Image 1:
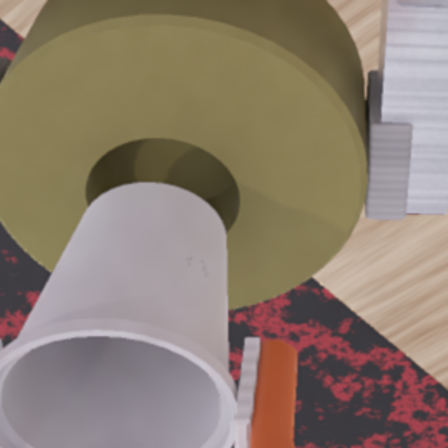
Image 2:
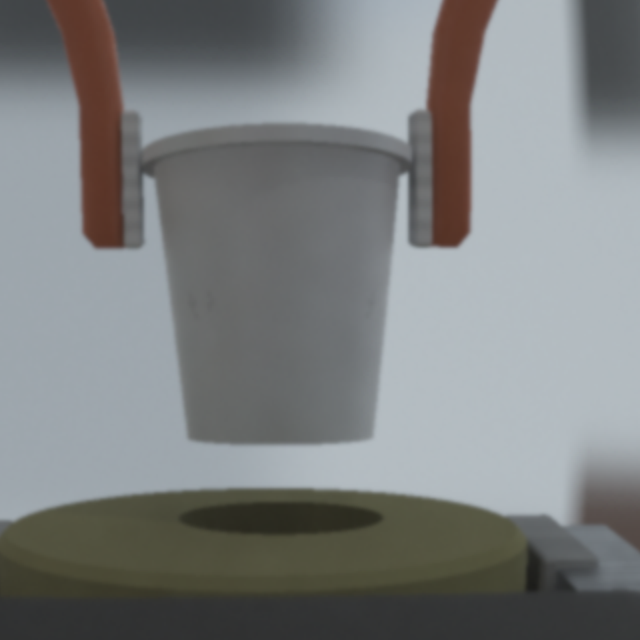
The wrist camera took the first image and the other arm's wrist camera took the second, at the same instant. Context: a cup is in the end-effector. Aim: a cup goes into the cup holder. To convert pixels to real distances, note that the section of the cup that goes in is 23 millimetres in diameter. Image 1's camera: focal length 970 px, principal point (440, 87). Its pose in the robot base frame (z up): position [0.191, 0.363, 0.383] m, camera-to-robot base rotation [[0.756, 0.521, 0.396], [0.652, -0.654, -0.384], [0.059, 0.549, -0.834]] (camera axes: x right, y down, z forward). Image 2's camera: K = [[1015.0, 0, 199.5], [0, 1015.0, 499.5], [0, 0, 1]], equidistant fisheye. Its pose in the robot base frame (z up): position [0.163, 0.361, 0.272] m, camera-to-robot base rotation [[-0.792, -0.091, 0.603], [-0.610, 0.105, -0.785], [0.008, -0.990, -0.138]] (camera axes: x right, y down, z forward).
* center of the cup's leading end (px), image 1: (154, 237)
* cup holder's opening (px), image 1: (163, 198)
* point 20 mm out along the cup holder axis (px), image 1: (143, 282)
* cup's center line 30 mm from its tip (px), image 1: (118, 386)
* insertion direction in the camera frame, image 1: [-0.08, -0.55, 0.83]
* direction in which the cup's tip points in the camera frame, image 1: [-0.08, -0.55, 0.83]
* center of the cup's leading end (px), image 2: (280, 437)
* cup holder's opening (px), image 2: (280, 516)
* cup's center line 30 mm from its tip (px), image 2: (277, 195)
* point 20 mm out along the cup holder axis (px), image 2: (279, 355)
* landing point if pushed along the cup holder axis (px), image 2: (280, 516)
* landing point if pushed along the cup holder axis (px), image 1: (163, 198)
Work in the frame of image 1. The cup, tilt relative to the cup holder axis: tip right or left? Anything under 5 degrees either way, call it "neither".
neither
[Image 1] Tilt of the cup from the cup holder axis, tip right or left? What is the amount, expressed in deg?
0 degrees
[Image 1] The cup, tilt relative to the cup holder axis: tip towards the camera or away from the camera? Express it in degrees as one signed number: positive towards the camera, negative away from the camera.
0
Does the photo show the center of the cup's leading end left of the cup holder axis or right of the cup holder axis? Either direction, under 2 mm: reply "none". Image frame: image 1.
none
